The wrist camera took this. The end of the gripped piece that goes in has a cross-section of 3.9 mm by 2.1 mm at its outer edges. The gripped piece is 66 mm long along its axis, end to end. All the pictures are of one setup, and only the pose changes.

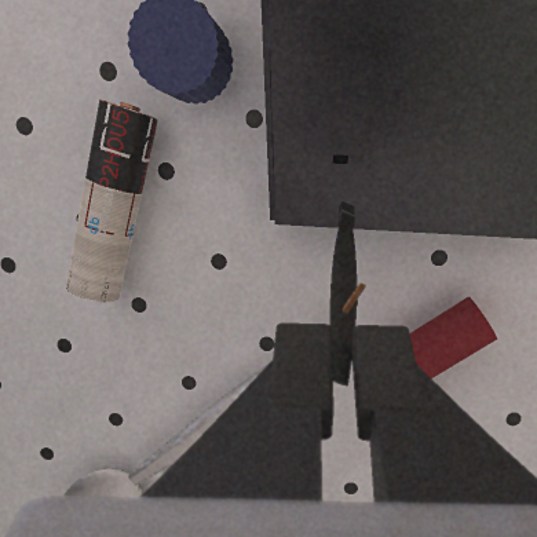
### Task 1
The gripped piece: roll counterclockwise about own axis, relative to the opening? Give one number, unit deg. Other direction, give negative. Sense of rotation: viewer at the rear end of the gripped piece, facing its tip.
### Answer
-23

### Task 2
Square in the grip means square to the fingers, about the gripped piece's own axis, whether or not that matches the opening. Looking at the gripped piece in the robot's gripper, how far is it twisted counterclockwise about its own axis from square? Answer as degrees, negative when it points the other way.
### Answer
-23

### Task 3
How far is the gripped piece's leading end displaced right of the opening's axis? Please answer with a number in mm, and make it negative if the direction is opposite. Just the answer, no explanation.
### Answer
2.6

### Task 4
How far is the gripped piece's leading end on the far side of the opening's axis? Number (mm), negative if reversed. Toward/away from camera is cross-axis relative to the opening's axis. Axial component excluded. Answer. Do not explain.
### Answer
7.2

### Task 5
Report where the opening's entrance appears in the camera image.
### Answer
(340, 159)

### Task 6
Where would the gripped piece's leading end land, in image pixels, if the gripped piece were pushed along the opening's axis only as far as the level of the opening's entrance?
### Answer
(347, 182)

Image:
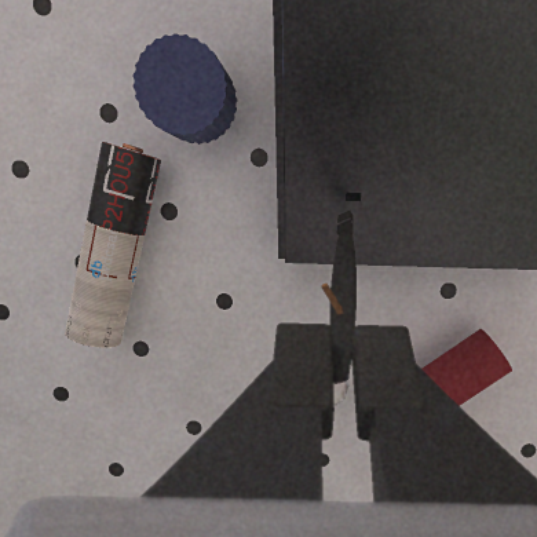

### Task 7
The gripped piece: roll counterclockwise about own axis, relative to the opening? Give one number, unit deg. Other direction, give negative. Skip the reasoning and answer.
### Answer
29

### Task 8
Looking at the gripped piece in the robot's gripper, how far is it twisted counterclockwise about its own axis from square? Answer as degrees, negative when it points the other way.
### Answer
29

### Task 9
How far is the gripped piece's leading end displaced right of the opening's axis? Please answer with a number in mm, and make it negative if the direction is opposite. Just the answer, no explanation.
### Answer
-2.8

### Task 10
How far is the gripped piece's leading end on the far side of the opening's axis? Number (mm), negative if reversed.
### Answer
2.7

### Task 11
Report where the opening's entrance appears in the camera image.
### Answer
(353, 196)

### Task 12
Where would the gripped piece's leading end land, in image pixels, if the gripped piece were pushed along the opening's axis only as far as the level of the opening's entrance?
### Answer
(344, 206)

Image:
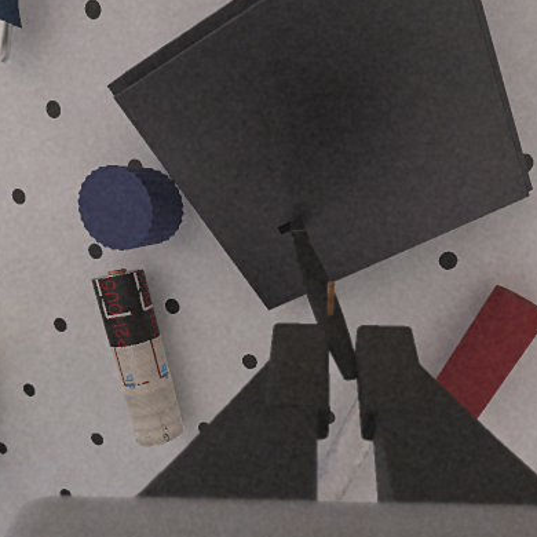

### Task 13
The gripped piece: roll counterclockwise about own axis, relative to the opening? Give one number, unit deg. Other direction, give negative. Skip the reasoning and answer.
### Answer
-30

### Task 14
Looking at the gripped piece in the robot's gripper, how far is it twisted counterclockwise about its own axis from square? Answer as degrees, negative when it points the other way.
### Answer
0

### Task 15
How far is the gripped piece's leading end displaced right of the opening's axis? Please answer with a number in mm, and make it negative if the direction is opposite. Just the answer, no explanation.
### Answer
2.8

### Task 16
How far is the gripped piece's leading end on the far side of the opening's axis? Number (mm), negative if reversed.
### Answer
-1.2

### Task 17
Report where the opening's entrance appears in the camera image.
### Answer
(286, 228)

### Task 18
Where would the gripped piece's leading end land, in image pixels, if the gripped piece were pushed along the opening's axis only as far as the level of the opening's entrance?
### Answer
(296, 225)

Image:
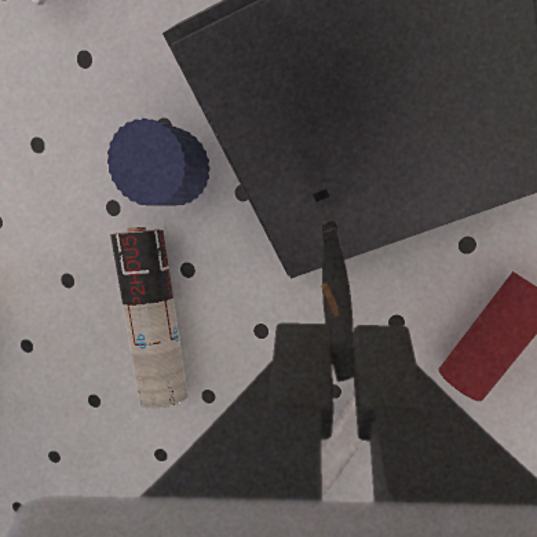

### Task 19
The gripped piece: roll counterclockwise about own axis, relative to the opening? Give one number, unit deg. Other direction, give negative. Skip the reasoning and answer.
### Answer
-1

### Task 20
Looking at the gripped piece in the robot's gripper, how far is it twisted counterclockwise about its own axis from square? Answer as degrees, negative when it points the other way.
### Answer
23

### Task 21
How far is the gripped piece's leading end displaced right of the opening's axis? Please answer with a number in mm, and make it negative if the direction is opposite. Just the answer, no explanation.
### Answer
2.2

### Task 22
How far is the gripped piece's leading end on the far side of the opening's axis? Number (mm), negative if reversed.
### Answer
5.7

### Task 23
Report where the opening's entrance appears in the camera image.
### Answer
(321, 195)

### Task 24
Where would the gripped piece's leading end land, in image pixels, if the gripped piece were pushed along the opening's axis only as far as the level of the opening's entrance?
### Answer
(329, 213)

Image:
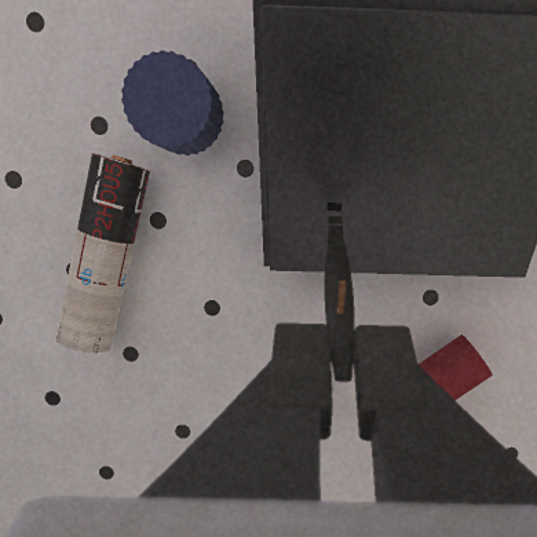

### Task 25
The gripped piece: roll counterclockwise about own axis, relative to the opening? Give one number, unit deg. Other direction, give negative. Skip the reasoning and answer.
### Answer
0

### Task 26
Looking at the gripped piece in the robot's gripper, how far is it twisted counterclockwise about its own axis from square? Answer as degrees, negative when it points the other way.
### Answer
0

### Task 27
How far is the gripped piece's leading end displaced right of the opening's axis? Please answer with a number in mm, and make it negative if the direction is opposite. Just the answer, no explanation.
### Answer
0.0

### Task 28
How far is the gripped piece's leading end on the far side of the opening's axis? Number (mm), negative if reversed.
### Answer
0.0

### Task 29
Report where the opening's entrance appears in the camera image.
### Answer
(334, 206)

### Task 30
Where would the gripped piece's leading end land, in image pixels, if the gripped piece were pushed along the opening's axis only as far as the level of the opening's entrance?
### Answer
(334, 206)

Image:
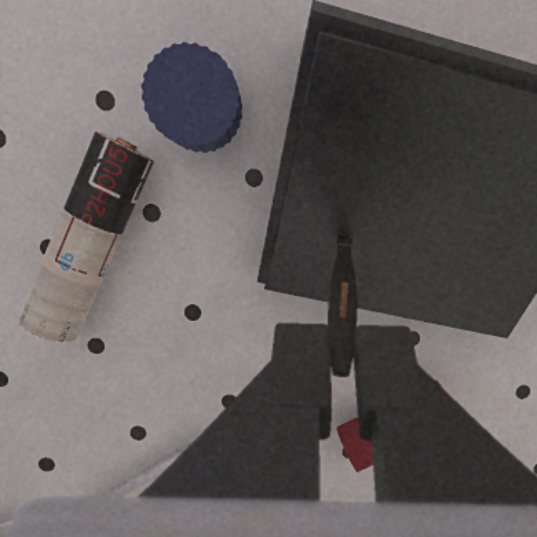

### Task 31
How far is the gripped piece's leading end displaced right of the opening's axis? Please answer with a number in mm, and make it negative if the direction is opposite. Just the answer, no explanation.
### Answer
-0.1

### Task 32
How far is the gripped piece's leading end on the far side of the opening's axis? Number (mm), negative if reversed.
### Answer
-0.1

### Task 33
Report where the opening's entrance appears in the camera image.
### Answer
(344, 241)

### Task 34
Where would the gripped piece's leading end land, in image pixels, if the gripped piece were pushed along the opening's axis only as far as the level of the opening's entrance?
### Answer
(344, 240)

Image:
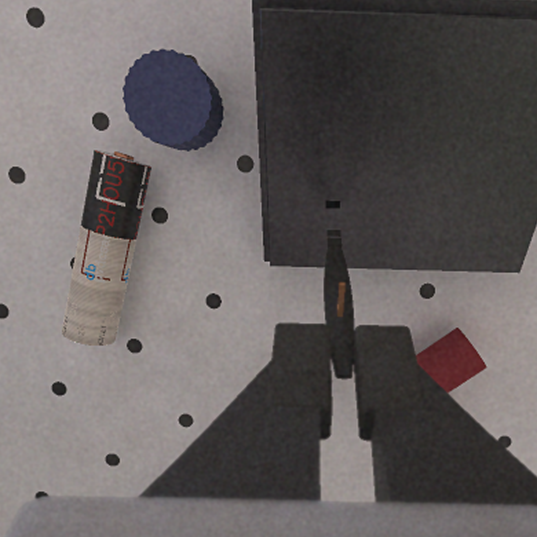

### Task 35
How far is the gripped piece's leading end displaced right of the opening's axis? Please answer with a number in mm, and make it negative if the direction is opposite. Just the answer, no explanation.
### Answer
-0.1

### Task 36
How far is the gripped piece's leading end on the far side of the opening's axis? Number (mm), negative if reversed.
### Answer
3.0

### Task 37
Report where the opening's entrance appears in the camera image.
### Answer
(332, 204)

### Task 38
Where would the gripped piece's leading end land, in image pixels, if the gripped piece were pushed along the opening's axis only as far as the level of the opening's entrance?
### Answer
(332, 213)

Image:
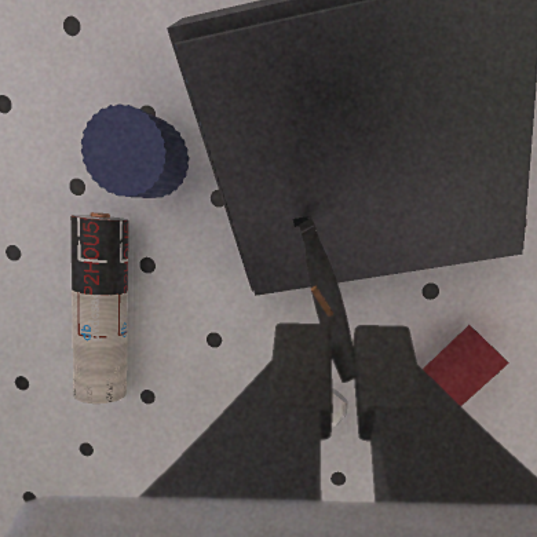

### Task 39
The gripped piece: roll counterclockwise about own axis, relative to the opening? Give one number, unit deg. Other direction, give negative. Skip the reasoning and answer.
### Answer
17

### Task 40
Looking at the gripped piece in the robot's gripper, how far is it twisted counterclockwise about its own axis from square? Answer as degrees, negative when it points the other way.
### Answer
30

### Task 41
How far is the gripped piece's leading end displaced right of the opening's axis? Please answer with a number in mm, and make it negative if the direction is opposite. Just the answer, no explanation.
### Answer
1.8

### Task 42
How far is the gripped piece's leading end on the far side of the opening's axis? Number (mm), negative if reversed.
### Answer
-0.8

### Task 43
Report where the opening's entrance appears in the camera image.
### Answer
(300, 221)

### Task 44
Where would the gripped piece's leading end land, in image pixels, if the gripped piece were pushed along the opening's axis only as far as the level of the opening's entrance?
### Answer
(307, 219)
